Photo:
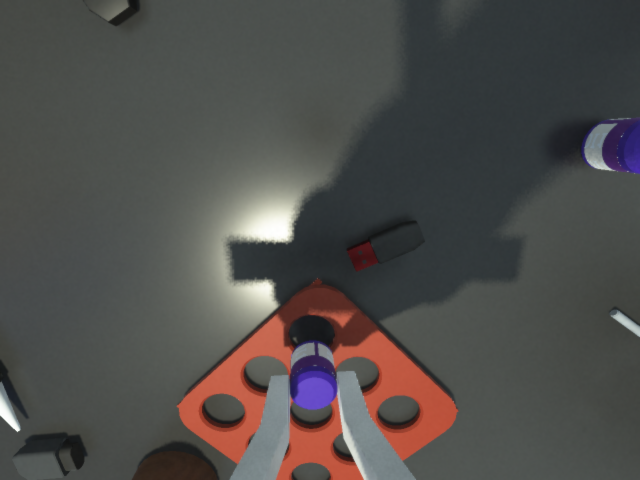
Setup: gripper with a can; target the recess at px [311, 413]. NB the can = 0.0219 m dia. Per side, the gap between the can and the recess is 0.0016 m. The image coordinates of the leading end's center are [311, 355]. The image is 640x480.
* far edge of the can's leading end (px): [311, 370]
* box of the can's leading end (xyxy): [294, 341, 328, 369]
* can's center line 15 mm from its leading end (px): [312, 375]
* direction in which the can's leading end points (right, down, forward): [-0.06, -0.31, 0.95]
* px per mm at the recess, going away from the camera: 1.4
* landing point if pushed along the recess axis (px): [312, 349]

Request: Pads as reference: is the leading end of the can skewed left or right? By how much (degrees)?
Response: 0 deg

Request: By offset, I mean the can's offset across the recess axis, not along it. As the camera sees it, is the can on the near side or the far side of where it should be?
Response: the near side

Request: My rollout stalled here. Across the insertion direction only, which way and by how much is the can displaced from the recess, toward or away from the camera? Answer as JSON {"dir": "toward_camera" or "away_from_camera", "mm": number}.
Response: {"dir": "toward_camera", "mm": 43}
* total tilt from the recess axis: 4 deg
